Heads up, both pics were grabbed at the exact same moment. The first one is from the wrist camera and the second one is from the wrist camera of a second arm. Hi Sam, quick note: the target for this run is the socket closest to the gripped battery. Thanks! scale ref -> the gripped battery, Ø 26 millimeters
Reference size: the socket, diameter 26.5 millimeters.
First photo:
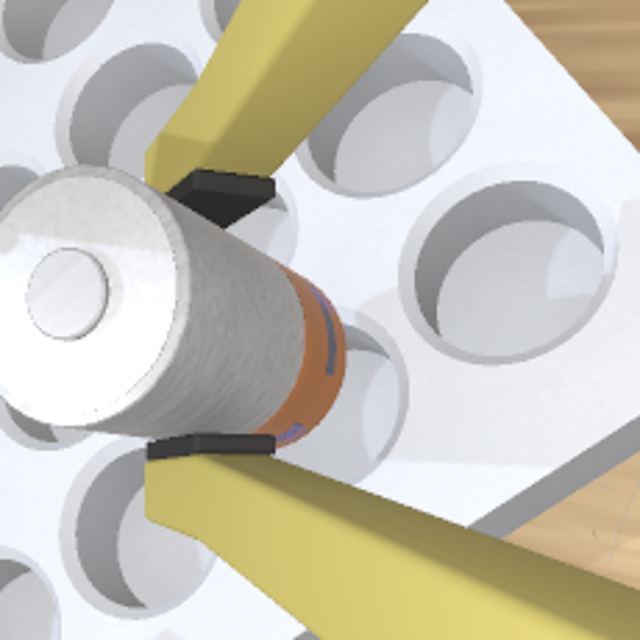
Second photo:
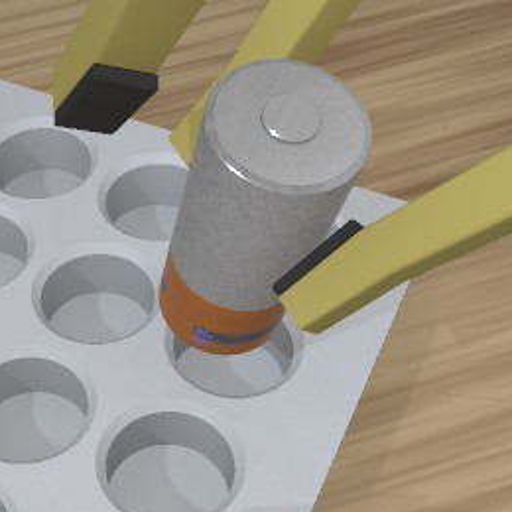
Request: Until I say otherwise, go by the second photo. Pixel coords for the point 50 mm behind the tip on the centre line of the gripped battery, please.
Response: (289,122)
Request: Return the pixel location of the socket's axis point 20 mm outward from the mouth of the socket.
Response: (244,278)
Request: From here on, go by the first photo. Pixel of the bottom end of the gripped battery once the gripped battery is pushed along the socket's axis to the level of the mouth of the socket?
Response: (291,385)
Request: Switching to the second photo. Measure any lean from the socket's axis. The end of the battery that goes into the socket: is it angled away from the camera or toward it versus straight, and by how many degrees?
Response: Away from the camera, 7°
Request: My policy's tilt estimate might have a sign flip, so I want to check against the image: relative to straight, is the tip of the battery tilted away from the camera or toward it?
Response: The tip is tilted away from the camera.
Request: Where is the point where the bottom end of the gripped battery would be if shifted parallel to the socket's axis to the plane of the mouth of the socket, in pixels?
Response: (215,338)
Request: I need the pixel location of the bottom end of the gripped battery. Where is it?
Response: (220,300)
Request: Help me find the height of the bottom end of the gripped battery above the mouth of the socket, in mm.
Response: 12.6 mm
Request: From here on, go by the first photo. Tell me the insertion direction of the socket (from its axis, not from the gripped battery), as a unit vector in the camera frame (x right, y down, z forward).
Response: [0.45, 0.18, 0.88]
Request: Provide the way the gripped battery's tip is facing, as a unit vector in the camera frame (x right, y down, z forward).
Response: [0.43, 0.00, 0.90]
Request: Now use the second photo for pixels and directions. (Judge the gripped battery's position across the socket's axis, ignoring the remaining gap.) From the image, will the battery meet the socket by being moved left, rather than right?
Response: No
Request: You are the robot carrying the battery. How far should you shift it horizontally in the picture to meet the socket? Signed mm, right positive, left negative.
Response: +4.1 mm
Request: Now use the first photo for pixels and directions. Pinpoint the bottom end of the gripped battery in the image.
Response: (259,360)
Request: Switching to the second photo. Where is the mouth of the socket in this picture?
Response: (233,340)
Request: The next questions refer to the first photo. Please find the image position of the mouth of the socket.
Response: (309,401)
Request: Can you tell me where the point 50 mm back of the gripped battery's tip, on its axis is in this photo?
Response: (70,295)
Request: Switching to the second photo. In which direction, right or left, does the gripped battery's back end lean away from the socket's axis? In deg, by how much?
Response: Right, 8°
